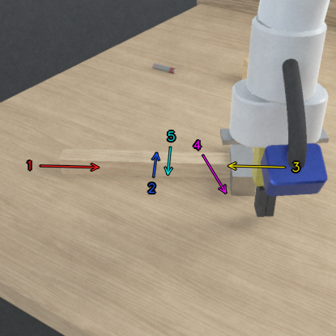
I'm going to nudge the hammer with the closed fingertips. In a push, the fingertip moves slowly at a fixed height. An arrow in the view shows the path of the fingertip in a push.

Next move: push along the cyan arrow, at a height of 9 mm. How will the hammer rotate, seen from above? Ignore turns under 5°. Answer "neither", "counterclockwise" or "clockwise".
counterclockwise
